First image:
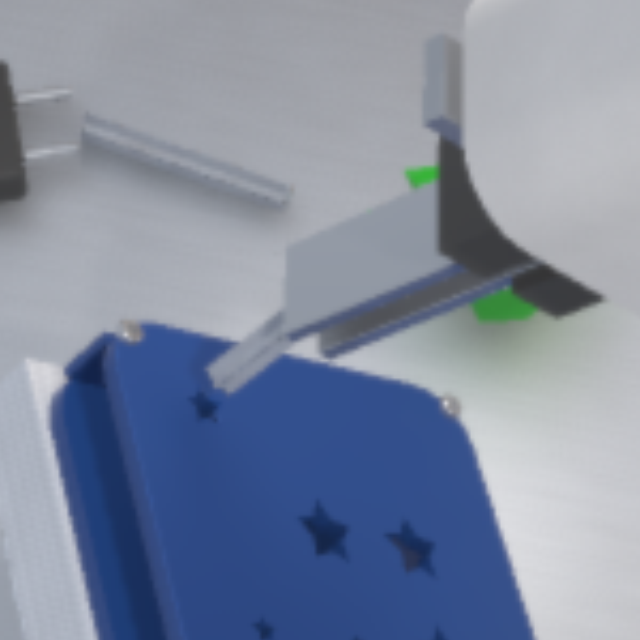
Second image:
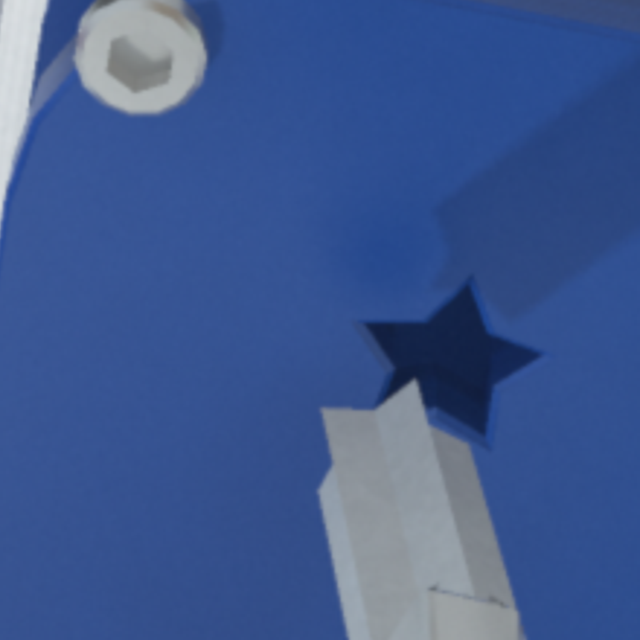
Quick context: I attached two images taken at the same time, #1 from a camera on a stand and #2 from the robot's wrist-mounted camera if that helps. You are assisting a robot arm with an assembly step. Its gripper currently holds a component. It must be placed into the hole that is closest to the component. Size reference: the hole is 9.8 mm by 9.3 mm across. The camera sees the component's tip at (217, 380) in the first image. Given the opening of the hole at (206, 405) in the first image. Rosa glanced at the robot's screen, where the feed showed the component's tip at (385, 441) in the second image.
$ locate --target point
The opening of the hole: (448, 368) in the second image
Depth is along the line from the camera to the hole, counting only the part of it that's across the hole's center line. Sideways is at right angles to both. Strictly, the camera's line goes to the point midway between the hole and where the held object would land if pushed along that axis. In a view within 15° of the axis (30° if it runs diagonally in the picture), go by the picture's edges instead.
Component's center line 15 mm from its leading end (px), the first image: (264, 344)
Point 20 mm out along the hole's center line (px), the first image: (260, 359)
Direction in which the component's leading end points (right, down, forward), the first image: [-0.68, 0.59, 0.43]
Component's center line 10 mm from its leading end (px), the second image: (412, 554)
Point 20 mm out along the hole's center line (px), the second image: (458, 593)
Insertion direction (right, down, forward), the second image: [-0.05, -0.55, 0.83]
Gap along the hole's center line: 8.9 mm
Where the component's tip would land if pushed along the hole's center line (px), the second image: (384, 347)
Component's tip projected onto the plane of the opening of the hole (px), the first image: (193, 401)

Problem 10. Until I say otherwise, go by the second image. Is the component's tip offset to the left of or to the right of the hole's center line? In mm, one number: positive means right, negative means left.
-3.3

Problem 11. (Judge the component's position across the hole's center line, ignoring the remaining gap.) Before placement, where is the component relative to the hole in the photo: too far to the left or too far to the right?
It's too far to the left.

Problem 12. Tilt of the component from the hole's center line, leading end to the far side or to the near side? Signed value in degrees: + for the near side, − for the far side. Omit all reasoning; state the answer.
-1

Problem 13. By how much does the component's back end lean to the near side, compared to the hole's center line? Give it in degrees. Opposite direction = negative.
1

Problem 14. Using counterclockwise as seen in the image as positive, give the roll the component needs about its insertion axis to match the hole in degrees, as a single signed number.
9

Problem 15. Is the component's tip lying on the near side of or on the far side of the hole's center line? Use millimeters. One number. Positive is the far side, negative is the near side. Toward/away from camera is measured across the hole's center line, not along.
-1.4

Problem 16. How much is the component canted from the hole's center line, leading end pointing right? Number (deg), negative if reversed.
-7

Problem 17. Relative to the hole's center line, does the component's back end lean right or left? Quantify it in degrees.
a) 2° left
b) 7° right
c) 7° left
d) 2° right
b

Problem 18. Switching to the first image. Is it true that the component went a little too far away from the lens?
No

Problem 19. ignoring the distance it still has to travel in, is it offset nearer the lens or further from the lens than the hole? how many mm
nearer the lens, 2.5 mm
